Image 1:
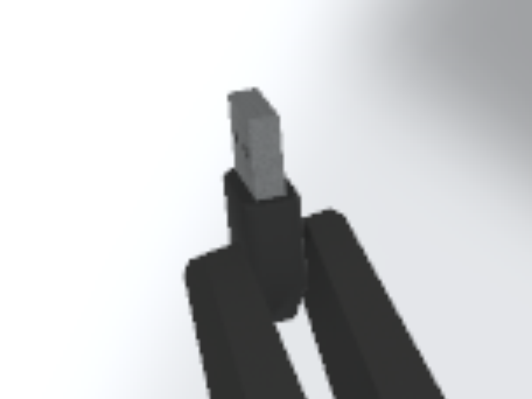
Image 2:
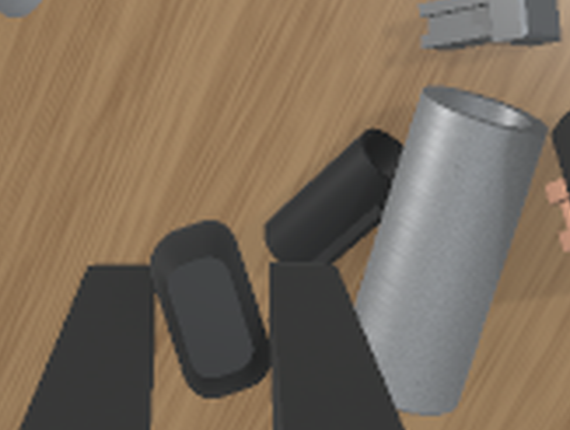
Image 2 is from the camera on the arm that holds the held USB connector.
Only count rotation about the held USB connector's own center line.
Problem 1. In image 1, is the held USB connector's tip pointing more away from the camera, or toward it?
Toward
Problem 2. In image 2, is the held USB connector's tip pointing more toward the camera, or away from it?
Away
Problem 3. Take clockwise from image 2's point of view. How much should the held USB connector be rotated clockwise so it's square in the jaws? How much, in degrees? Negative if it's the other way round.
+18
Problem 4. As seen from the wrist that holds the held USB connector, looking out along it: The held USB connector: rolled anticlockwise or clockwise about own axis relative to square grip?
Anticlockwise
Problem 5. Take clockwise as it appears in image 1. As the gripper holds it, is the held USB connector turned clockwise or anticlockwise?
Clockwise
